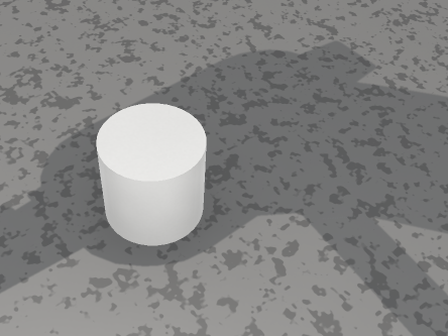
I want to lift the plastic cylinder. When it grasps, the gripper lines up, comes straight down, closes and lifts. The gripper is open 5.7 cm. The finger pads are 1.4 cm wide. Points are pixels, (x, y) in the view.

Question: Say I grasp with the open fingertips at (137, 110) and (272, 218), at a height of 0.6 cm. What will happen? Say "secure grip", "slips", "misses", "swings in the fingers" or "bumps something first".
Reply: slips
